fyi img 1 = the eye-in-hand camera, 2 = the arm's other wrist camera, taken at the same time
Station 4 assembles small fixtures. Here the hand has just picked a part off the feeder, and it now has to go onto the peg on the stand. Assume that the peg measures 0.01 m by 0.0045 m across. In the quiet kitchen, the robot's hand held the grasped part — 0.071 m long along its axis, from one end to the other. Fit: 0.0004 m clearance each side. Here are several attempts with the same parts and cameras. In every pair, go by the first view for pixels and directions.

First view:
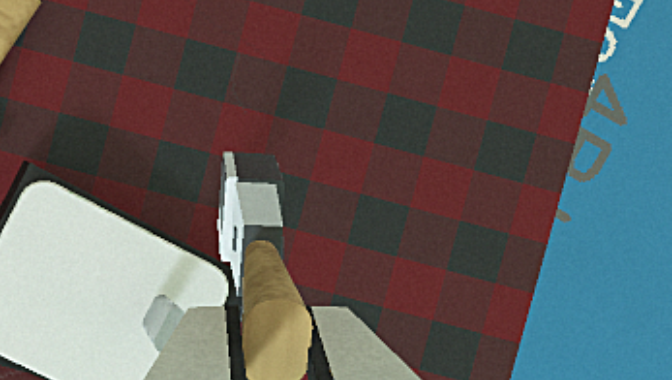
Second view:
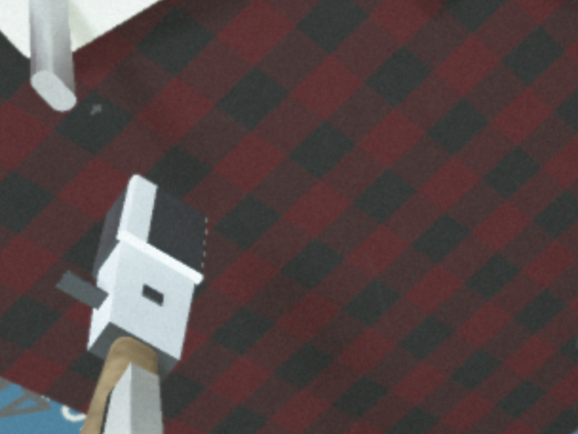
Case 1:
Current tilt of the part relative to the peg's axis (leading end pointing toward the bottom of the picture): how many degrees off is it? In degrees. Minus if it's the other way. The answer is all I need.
-18
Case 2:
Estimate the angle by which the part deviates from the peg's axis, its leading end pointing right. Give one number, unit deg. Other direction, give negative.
+7
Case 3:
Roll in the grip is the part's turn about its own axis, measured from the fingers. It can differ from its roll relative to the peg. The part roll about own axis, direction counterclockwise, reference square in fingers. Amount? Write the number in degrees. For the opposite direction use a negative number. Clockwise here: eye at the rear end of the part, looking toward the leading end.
-3
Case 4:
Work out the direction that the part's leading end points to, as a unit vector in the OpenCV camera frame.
[0.00, -0.38, 0.92]
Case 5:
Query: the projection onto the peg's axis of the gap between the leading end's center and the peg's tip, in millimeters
5 mm

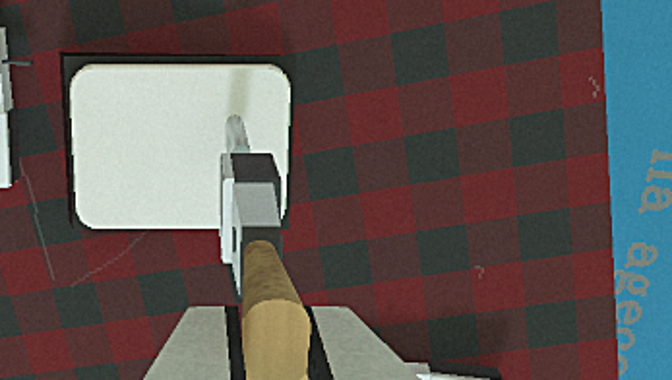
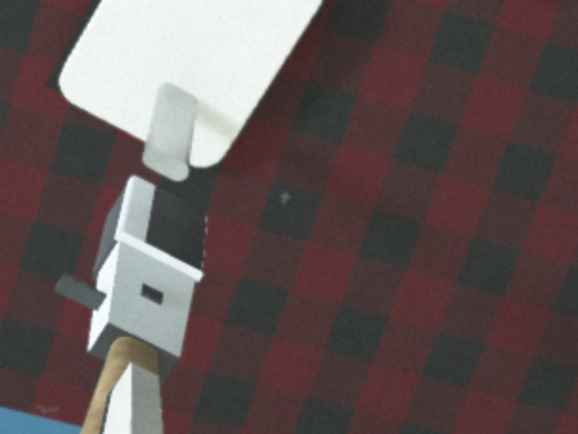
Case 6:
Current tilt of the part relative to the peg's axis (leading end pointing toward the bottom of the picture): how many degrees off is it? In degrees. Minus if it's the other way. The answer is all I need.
0
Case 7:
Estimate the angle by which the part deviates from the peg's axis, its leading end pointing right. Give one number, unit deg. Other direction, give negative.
0
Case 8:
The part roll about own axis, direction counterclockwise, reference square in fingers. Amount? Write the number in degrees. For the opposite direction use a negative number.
0
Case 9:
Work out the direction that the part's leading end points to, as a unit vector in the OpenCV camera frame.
[0.00, -0.38, 0.92]
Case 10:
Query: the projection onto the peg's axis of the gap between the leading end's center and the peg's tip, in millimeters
20 mm
